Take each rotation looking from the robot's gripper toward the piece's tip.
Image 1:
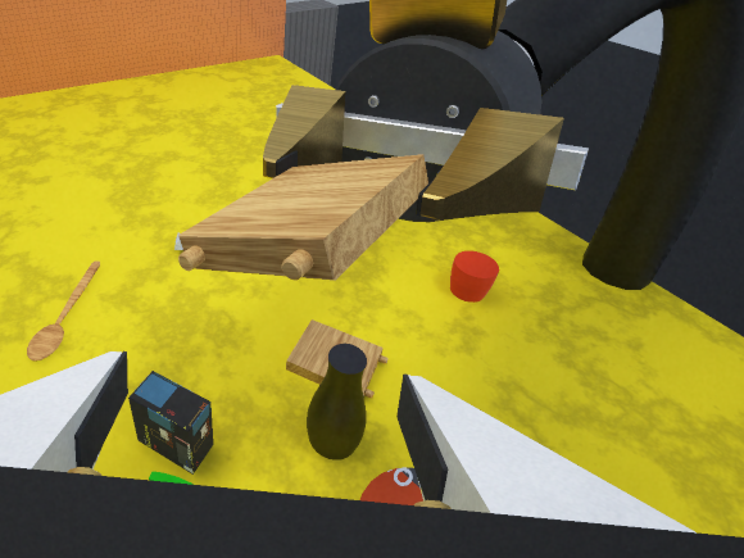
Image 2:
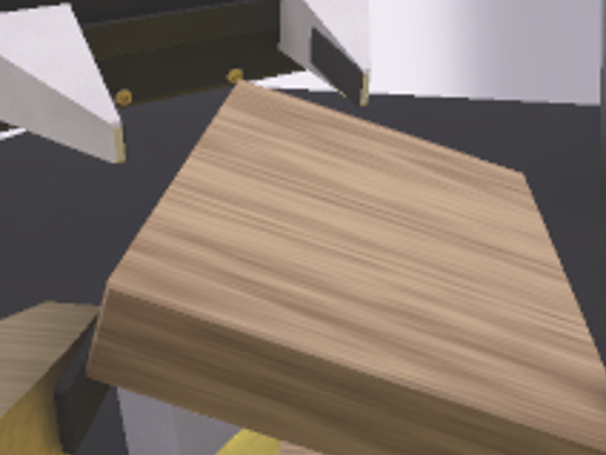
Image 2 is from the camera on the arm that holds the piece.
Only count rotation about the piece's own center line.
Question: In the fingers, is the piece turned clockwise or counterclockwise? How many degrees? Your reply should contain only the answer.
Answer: 16° clockwise
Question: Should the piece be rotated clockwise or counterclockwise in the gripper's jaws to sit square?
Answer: Counterclockwise
